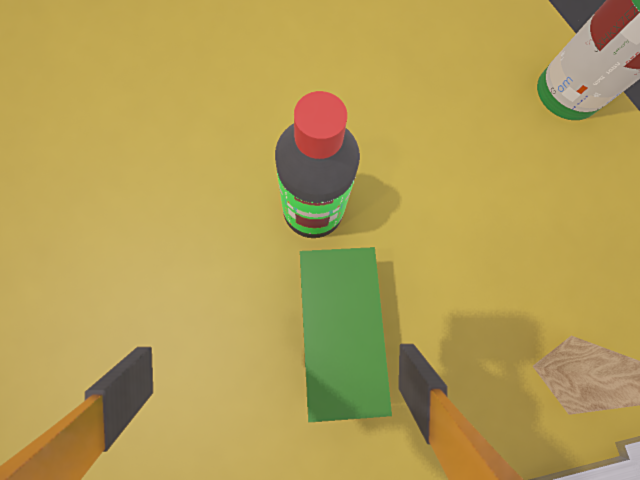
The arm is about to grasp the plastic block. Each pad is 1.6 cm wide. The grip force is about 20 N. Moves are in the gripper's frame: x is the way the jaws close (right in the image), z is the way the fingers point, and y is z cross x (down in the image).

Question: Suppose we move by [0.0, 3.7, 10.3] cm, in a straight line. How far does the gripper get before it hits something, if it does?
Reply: About 9.9 cm

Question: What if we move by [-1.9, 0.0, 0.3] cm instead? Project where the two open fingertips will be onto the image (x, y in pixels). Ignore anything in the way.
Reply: [105, 367] and [349, 364]

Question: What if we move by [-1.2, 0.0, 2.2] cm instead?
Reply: [145, 349] and [361, 346]
